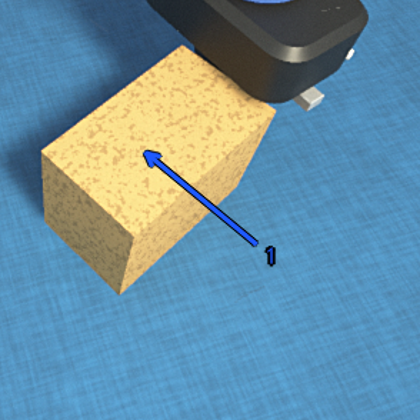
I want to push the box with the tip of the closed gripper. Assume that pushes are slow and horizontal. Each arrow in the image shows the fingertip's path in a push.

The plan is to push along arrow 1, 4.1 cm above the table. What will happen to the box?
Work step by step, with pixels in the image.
The push goes from (255, 243) to (146, 153).
In the image, it goes mostly left.
The center of mass is at (150, 171). Projected to the push's height, it's at (153, 159).
The push's line passes through the center of mass.
Pushing left, through the center of mass, slides it with almost no turn.
Answer: It slides along with almost no turn.
